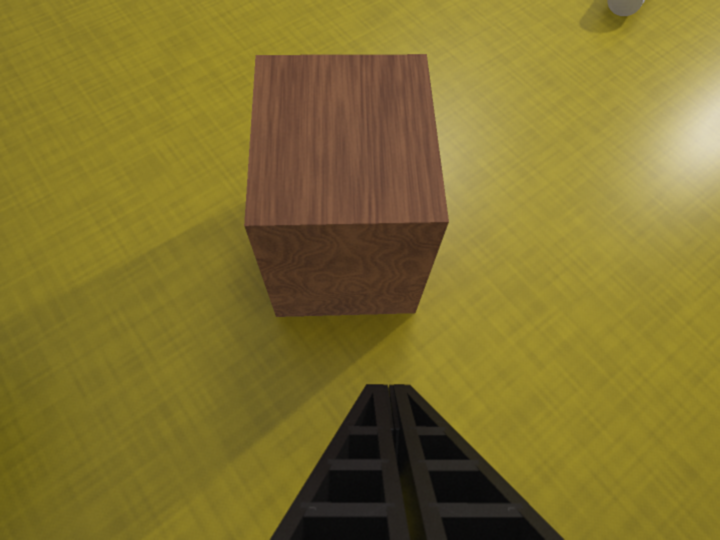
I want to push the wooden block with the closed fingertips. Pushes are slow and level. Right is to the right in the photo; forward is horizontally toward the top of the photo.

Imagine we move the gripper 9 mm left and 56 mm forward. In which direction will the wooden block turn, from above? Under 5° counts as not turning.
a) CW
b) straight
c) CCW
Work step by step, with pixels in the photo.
The push goes from (387, 410) to (351, 209).
In the photo, it goes mostly up.
The center of mass is at (344, 198). Projected to the push's height, it's at (344, 169).
The push's line passes through the center of mass.
Pushing up, through the center of mass, slides it with almost no turn.
Answer: b
